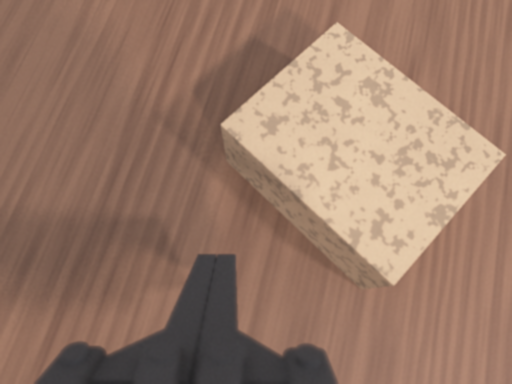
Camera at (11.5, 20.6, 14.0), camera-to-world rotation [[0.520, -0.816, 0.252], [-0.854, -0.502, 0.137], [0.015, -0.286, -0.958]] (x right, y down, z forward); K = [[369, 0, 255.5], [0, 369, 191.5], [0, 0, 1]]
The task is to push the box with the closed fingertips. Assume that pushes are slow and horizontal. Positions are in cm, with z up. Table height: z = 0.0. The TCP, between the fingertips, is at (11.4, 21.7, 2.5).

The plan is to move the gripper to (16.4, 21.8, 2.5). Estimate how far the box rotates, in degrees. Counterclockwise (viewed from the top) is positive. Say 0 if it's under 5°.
-22
